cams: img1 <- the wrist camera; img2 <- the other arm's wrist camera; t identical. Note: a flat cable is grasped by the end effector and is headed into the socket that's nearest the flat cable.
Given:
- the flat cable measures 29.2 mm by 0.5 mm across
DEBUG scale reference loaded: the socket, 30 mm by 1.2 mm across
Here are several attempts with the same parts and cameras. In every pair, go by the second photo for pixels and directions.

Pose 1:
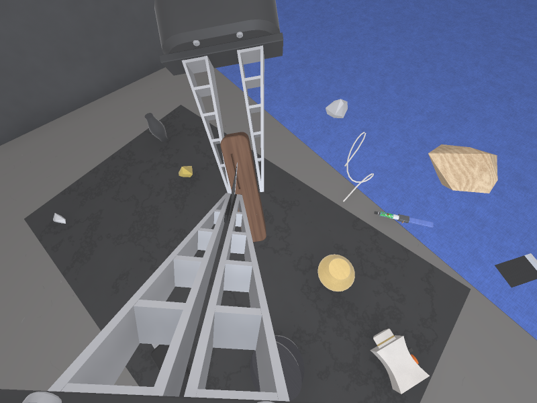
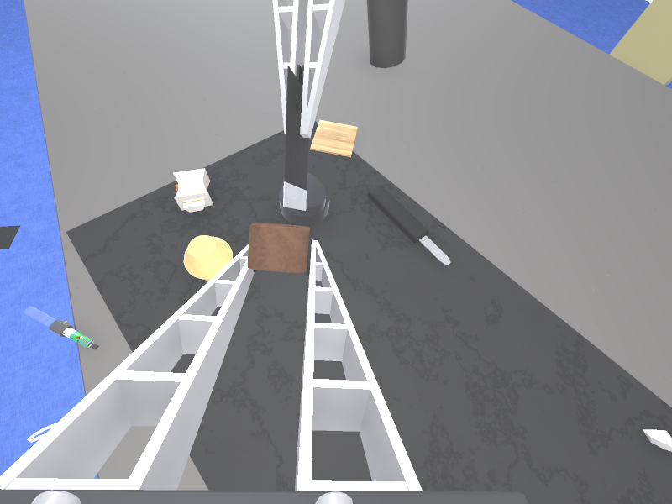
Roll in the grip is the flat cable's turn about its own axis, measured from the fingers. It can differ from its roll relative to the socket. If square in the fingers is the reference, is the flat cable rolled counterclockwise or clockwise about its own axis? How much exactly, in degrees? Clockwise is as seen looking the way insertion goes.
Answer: 0.0°
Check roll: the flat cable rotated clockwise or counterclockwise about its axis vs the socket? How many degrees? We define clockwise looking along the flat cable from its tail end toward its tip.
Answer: 16.8° clockwise
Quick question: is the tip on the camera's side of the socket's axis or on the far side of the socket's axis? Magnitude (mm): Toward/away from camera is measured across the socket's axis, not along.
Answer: 4.3 mm to the far side
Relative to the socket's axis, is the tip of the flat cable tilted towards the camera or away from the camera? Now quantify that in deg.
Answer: 0.1° away
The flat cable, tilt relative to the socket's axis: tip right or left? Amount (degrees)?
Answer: 2.5° right
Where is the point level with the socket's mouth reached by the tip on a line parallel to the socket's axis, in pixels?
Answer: (294, 226)

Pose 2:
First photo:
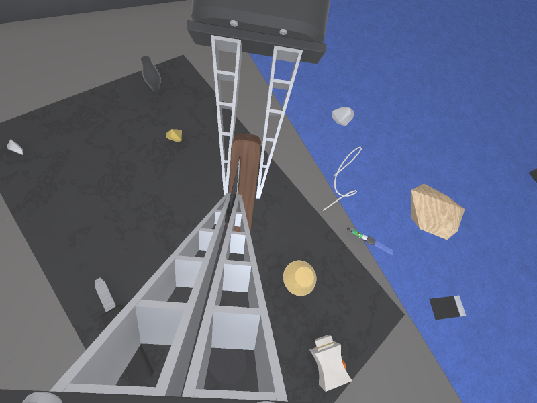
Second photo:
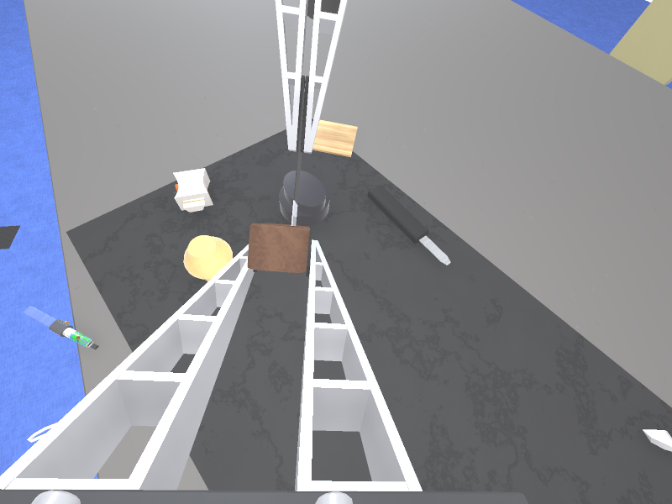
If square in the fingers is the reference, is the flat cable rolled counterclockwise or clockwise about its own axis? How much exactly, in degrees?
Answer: 0.0°
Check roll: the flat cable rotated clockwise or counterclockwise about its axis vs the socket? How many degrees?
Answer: 0.0°
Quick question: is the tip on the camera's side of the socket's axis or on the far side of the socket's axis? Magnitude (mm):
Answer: 0.0 mm
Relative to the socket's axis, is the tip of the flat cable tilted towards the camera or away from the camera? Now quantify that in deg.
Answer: 0.1° towards
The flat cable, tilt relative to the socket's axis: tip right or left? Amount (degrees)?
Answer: 0.2° left
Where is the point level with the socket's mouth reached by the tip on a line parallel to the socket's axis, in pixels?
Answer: (293, 226)

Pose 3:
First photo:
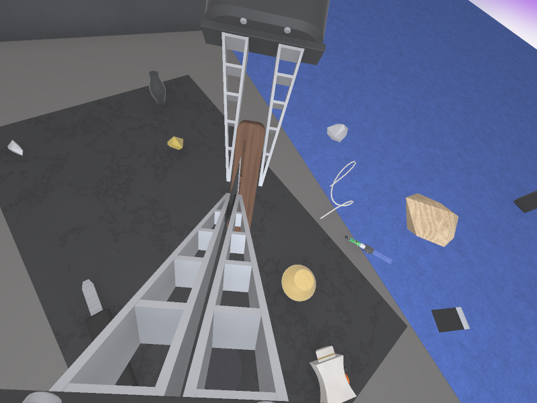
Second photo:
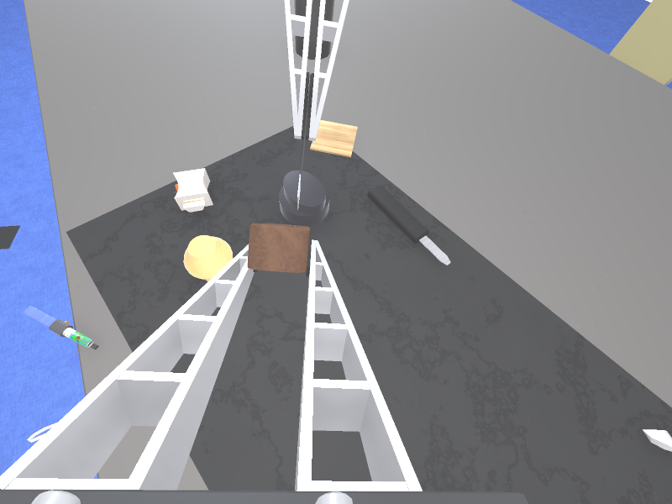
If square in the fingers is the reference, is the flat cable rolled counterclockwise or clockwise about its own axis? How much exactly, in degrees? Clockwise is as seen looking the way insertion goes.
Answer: 0.1° counterclockwise
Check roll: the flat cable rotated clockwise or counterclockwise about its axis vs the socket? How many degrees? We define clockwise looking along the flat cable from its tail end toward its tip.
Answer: 1.7° counterclockwise
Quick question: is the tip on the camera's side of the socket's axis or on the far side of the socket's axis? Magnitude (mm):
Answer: 10.1 mm to the far side
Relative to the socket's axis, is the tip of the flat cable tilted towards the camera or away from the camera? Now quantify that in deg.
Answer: 7.9° towards
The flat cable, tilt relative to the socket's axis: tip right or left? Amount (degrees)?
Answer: 1.3° left
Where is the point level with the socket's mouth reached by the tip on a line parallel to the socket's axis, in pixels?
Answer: (295, 226)
